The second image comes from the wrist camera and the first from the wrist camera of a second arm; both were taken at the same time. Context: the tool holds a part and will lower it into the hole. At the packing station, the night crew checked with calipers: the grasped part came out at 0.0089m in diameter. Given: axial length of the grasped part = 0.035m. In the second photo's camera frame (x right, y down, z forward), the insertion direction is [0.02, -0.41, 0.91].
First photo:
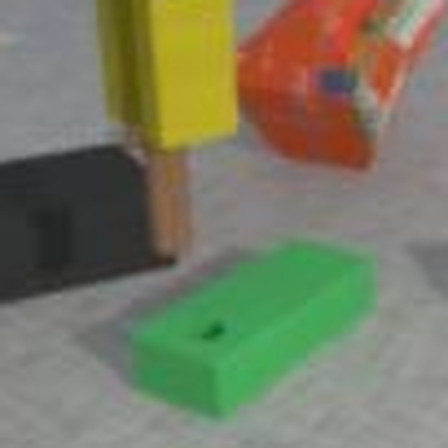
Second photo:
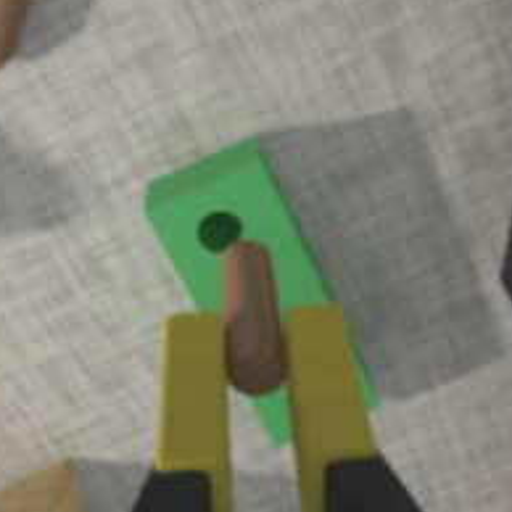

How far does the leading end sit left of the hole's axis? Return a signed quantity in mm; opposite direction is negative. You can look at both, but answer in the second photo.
-4.3
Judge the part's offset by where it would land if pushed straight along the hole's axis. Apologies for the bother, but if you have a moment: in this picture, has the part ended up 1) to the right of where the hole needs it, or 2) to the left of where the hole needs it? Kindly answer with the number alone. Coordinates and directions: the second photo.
1
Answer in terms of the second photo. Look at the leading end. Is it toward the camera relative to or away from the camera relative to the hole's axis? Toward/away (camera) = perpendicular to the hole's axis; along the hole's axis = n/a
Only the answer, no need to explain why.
Toward
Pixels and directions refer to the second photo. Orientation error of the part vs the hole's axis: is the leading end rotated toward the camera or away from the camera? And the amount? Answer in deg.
0 deg
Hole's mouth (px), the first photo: (204, 330)
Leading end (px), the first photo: (172, 248)
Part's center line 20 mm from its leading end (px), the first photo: (165, 159)
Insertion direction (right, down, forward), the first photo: [0.01, 0.87, 0.50]
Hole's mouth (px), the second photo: (220, 232)
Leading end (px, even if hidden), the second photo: (246, 260)
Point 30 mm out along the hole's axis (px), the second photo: (224, 313)
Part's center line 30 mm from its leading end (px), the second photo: (255, 357)
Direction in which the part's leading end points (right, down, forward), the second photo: [0.02, -0.41, 0.91]
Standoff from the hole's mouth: 19.6 mm
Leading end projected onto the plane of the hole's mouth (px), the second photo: (241, 211)
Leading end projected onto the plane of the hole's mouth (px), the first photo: (179, 327)
